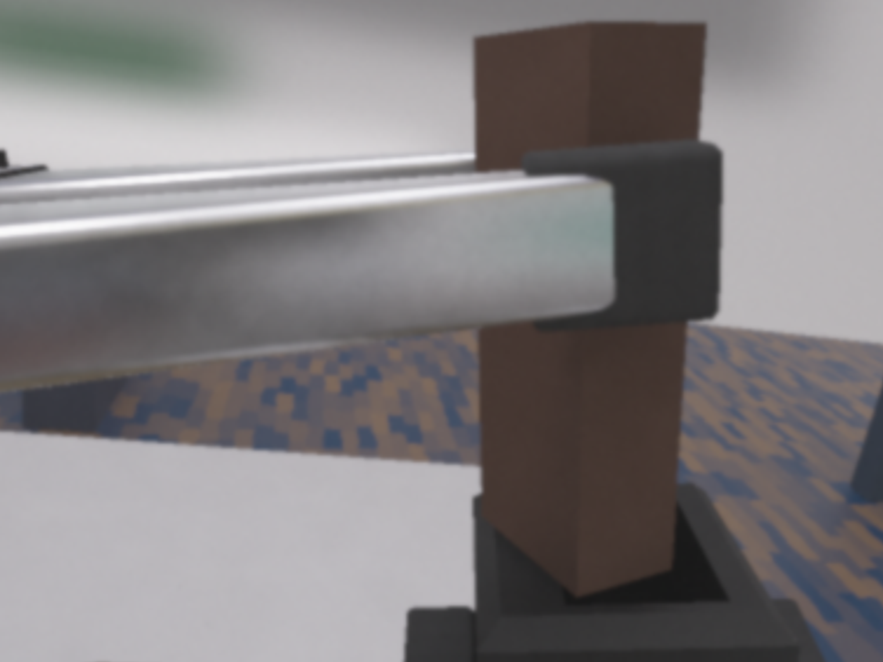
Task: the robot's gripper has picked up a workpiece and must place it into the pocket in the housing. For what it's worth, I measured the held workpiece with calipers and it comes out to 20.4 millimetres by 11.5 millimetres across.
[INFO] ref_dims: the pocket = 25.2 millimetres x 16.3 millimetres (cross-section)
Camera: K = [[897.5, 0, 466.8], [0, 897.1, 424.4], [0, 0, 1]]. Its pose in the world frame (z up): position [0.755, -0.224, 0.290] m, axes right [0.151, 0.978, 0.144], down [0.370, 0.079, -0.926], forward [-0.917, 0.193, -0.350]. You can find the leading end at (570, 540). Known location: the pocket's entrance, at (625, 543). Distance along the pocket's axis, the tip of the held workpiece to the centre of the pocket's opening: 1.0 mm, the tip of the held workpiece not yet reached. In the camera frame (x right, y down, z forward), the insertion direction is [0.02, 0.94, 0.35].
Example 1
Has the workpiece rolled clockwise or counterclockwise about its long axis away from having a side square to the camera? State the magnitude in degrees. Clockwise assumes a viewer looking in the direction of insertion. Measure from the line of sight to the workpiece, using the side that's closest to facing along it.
Counterclockwise, 33°
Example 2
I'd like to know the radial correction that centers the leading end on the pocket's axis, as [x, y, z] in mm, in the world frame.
[-0.1, 6.3, 1.0]
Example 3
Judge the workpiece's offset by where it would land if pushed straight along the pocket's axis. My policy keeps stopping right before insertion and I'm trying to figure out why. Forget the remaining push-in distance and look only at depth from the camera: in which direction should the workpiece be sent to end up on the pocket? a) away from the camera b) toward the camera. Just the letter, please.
a
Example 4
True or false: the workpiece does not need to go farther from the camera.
False
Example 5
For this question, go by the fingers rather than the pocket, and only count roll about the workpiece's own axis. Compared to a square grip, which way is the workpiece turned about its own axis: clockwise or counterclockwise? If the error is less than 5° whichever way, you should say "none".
Counterclockwise
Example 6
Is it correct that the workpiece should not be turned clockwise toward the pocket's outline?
No
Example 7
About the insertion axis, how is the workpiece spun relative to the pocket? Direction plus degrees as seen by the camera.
CCW 26°
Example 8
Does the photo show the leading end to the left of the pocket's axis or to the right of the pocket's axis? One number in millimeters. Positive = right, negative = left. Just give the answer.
-6.1
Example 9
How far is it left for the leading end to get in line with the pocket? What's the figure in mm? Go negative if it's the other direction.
-6.1
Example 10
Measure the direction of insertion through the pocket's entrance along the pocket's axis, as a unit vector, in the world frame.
[0.03, 0.16, -0.99]
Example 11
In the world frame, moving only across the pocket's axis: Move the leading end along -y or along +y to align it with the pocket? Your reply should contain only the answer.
+y
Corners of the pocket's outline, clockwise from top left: (543, 496), (673, 493), (730, 601), (565, 605)
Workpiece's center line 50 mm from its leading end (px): (580, 47)
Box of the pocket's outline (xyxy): [543, 493, 730, 605]
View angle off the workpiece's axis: 62°
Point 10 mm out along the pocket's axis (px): (629, 460)
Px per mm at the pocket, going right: 9.1
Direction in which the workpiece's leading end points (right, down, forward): [0.02, 0.94, 0.35]
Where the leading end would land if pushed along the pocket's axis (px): (570, 548)
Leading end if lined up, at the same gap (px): (626, 535)
